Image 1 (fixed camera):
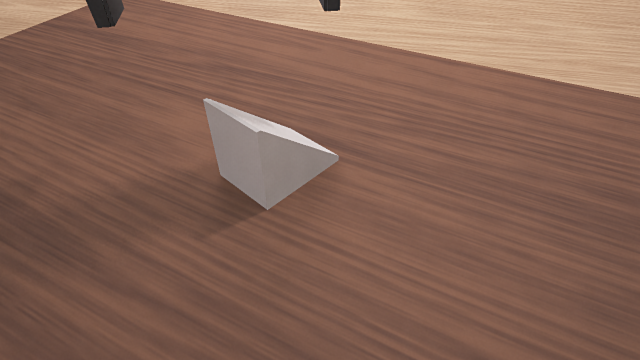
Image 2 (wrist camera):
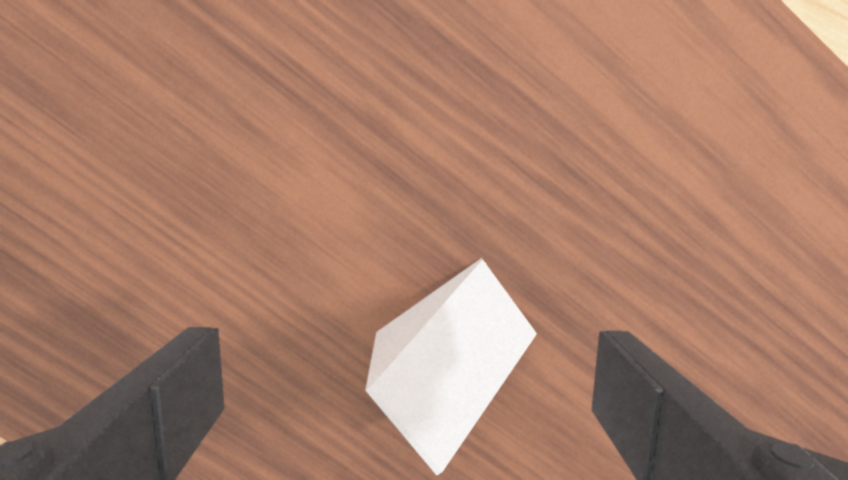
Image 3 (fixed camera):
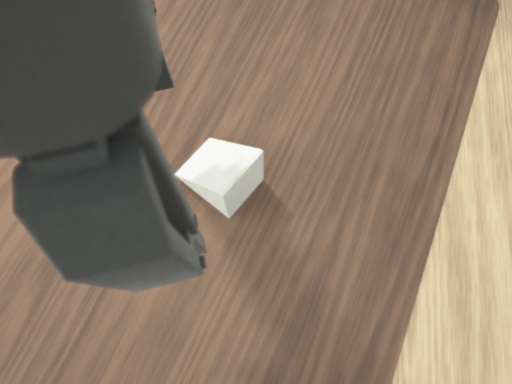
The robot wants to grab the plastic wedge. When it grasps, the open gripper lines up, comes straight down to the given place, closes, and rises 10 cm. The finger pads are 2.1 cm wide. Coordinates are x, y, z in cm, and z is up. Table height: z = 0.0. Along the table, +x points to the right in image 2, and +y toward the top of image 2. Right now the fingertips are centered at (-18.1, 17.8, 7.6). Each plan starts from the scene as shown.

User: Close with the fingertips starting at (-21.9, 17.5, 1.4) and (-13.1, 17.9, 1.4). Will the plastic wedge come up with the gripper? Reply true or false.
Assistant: false

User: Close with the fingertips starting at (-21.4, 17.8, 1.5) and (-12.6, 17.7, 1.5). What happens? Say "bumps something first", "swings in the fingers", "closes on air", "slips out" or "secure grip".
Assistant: slips out
